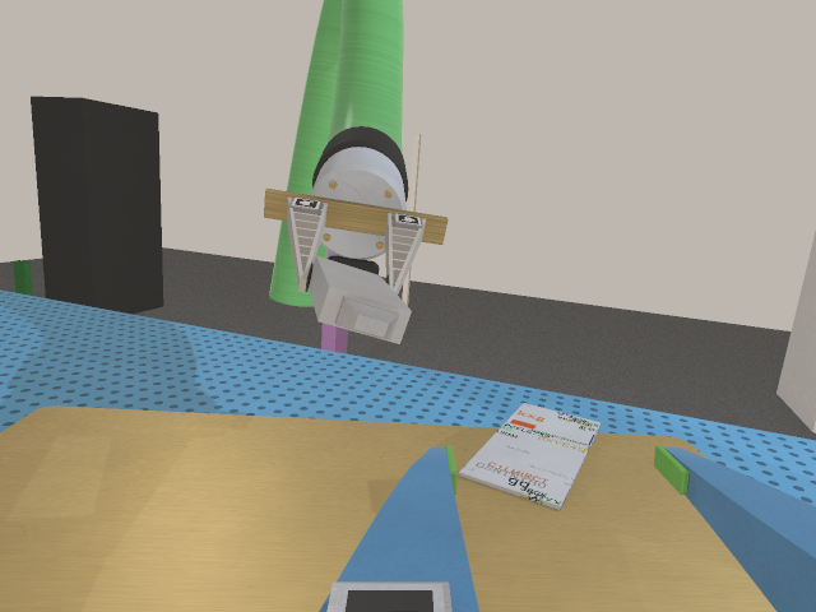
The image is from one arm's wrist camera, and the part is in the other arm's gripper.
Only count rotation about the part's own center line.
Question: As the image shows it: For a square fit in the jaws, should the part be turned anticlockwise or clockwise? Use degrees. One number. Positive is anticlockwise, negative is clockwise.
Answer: 10
